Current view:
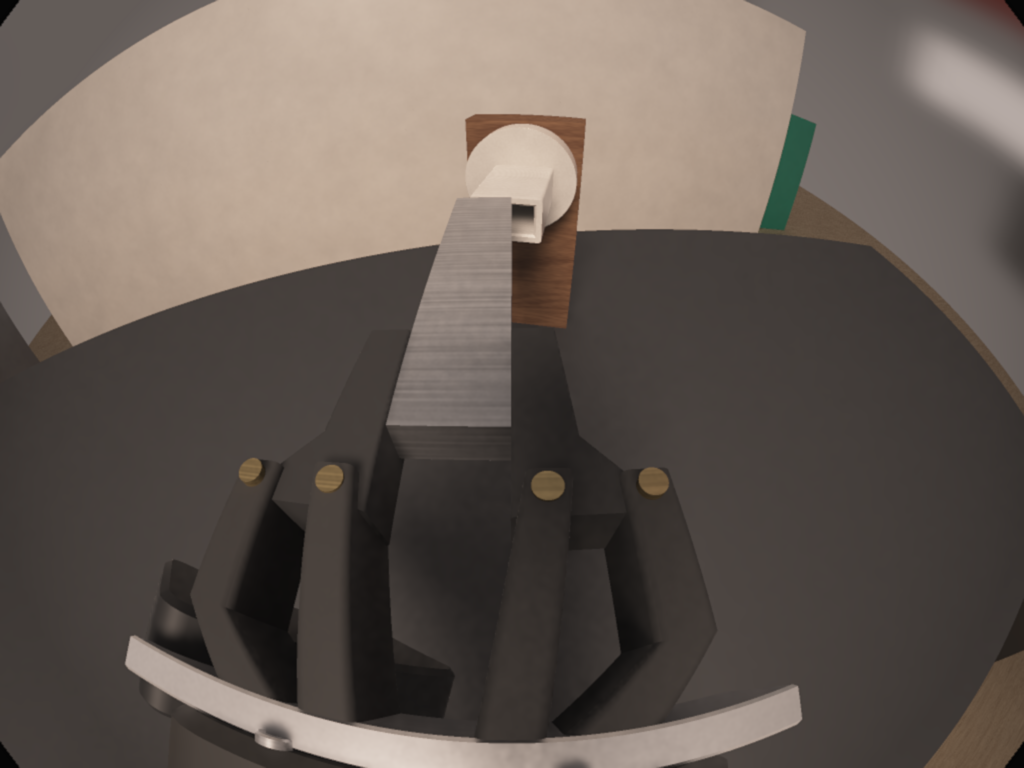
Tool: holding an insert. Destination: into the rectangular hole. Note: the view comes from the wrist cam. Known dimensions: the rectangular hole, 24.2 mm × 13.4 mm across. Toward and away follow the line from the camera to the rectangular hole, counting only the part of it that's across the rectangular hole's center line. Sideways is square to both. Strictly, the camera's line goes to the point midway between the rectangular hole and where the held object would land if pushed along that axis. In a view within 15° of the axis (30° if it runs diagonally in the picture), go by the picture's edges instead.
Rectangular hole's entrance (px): (505, 219)
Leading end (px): (484, 209)
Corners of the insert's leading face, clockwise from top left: (456, 198), (511, 196), (511, 220), (458, 221)
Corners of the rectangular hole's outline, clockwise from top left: (476, 203), (534, 207), (533, 235), (478, 231)
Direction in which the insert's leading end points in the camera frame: [0.00, -0.73, 0.69]
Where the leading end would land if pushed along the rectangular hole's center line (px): (490, 200)

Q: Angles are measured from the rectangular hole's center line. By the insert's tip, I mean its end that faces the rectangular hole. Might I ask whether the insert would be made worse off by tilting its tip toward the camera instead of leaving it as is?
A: No

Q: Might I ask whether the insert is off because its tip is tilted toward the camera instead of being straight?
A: No

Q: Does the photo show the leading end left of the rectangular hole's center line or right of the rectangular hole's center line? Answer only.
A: Left

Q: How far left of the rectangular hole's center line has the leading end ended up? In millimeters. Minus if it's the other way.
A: 9.5

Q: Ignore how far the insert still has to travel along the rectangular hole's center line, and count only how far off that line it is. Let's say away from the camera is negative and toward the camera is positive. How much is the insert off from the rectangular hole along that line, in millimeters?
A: +4.4 mm

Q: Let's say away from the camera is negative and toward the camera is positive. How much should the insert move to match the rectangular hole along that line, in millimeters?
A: -4.4 mm

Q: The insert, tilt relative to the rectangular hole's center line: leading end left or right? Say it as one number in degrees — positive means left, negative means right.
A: 9
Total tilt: 10°
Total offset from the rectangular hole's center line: 10.5 mm
